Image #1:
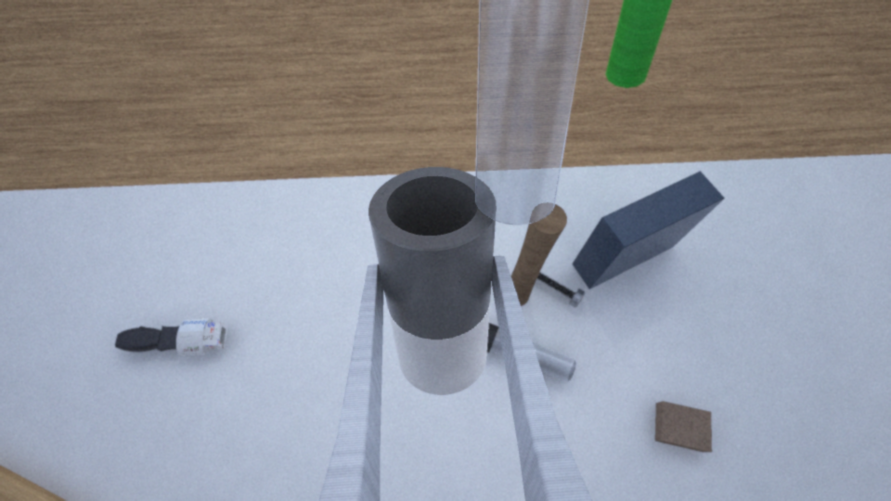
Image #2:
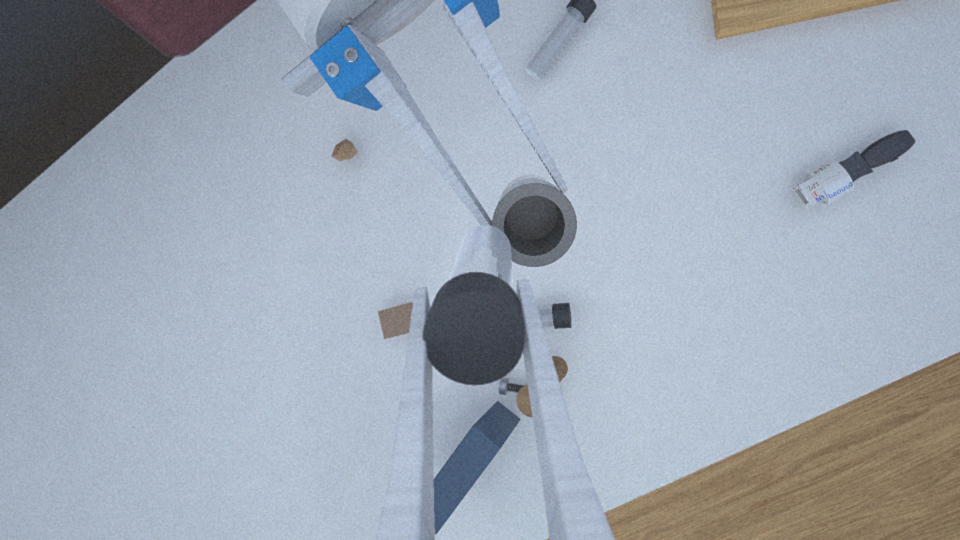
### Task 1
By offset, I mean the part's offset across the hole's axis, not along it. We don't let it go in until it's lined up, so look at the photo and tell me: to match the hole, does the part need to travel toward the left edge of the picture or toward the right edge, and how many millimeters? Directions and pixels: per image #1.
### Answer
Toward the left edge, 18.9 mm
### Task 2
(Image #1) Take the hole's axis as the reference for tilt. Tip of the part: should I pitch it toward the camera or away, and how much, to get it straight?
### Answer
Away, 4°
